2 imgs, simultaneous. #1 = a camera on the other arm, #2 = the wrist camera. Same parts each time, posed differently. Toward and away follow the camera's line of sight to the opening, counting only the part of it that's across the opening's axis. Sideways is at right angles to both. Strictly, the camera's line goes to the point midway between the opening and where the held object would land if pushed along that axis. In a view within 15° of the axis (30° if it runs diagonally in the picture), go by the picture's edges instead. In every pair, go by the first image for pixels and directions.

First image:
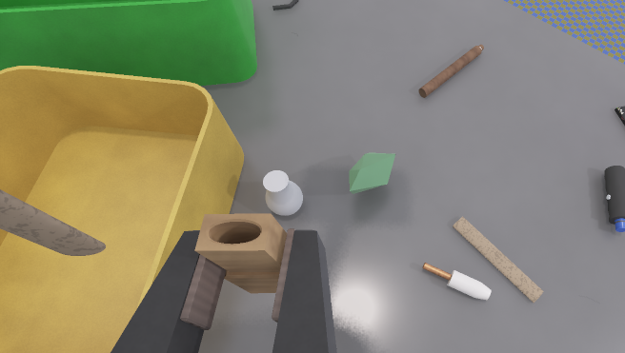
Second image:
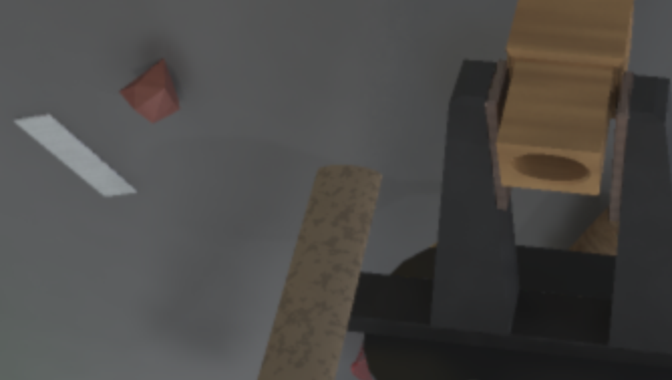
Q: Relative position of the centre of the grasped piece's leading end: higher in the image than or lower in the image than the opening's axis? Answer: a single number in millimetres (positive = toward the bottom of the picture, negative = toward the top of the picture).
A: 18.0
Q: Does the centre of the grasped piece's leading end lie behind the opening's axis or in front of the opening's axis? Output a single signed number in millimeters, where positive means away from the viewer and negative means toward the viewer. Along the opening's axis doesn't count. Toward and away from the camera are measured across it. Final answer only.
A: 26.1
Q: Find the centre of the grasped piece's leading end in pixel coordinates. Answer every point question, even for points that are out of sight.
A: [80, 247]
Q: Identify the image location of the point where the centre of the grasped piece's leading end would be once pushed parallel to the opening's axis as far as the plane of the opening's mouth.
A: [85, 249]

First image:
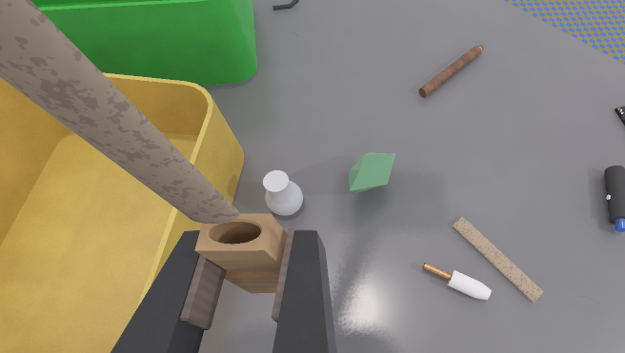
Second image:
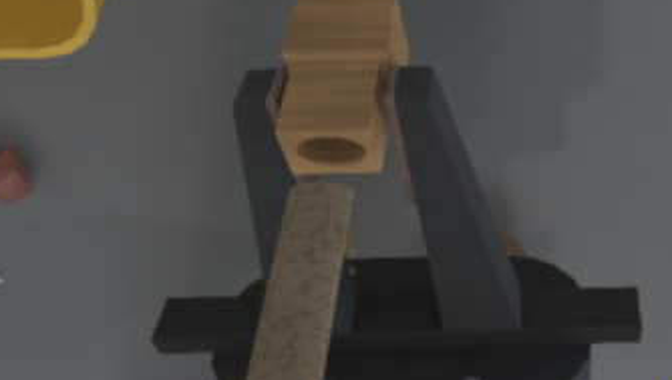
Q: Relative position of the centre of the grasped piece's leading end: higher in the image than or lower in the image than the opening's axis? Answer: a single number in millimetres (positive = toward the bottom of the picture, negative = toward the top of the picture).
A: 0.0
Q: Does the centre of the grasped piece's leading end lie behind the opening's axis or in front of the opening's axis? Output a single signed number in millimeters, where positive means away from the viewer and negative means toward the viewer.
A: 0.0
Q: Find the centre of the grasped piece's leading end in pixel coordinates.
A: [214, 214]
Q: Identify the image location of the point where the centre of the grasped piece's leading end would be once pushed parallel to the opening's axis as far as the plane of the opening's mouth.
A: [233, 231]

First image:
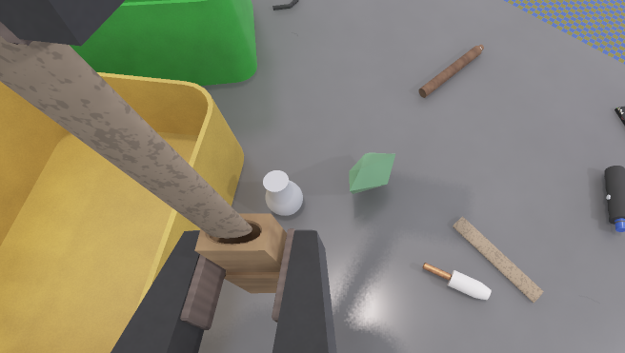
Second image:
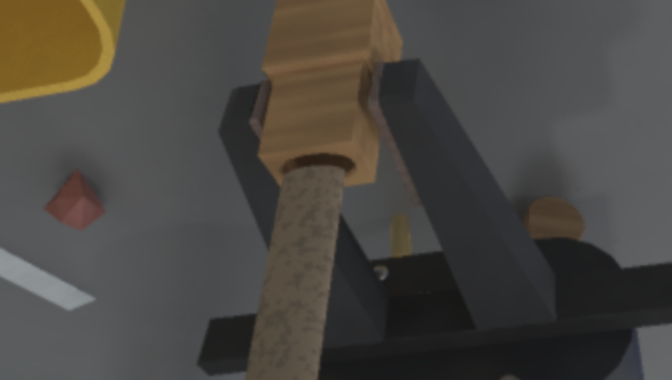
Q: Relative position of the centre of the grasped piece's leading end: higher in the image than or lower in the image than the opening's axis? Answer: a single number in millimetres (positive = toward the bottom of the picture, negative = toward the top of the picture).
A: 0.3
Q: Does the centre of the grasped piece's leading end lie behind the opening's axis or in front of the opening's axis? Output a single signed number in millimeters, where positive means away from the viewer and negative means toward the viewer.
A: 0.4
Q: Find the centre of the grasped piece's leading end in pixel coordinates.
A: [228, 229]
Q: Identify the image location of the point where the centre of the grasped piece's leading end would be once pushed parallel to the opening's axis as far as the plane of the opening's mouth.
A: [231, 231]

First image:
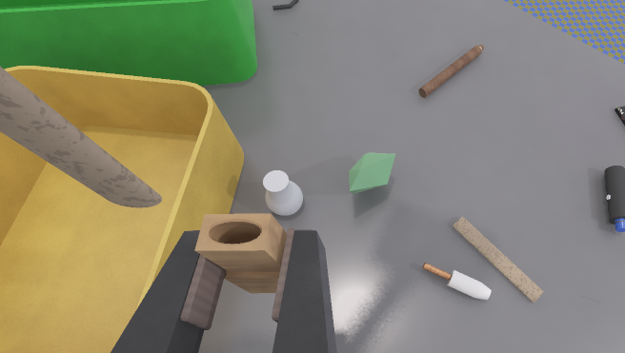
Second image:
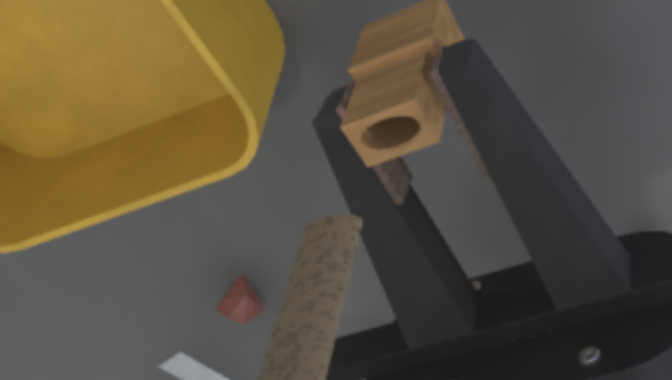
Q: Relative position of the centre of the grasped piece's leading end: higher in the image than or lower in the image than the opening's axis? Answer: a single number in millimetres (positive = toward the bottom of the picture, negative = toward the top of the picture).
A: 5.9
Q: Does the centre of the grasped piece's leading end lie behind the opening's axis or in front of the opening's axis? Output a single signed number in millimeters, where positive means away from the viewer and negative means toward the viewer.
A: 6.0
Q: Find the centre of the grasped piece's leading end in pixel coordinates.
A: [132, 196]
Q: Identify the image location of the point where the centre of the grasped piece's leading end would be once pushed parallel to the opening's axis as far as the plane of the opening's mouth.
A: [194, 238]
